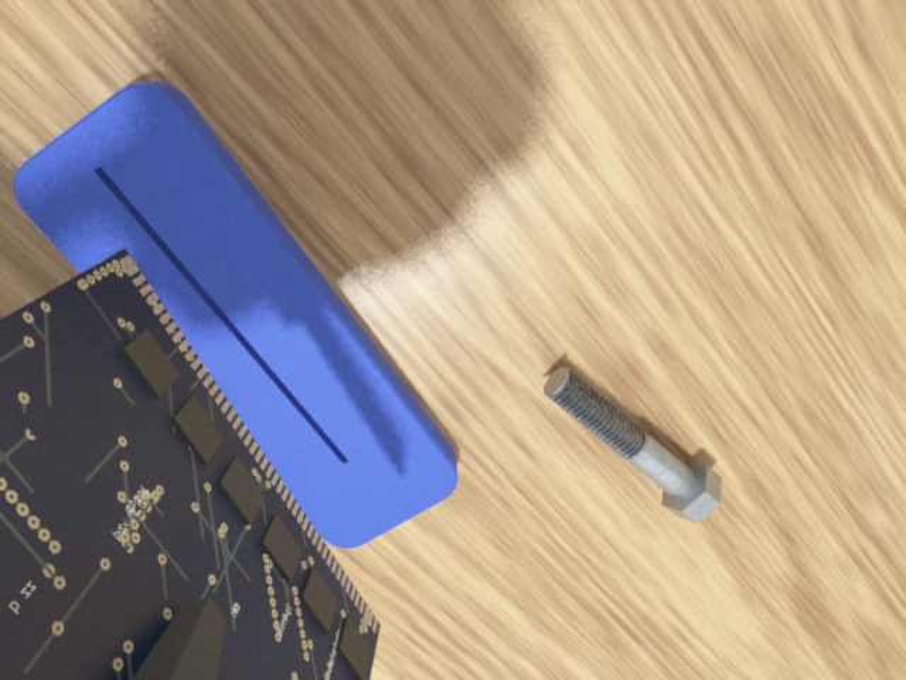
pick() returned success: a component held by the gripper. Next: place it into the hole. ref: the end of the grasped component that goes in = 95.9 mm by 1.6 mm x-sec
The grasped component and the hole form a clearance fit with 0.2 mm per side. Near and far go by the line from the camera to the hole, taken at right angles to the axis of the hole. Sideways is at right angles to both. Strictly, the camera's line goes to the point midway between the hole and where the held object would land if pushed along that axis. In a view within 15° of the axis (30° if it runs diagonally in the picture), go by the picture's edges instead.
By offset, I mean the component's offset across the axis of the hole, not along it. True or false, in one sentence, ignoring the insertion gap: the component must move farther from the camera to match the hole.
False, it must not move farther from the camera.
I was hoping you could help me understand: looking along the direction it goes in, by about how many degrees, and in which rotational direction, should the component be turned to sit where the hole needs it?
6° counterclockwise
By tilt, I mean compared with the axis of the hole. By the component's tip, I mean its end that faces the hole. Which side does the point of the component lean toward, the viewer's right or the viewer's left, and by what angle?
The viewer's right, 5°
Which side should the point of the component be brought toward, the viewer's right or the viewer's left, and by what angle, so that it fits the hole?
The viewer's left, 5°
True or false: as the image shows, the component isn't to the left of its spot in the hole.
True
